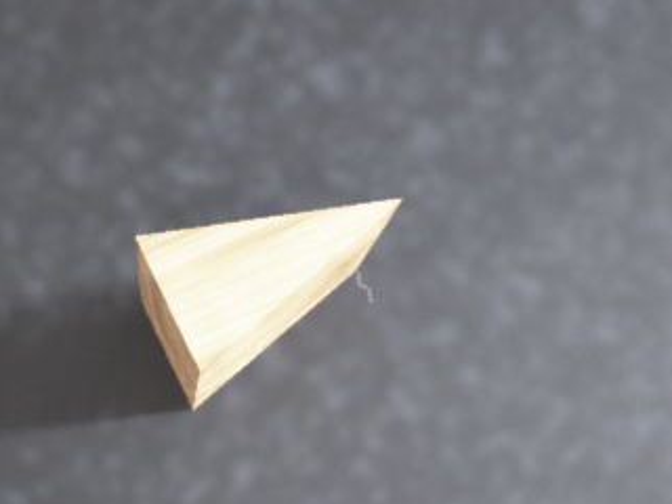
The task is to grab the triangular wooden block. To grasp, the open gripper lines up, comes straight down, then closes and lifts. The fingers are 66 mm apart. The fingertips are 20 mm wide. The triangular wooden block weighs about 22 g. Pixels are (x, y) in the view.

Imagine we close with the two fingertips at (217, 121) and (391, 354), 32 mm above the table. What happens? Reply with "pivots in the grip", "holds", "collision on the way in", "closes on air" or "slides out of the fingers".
holds
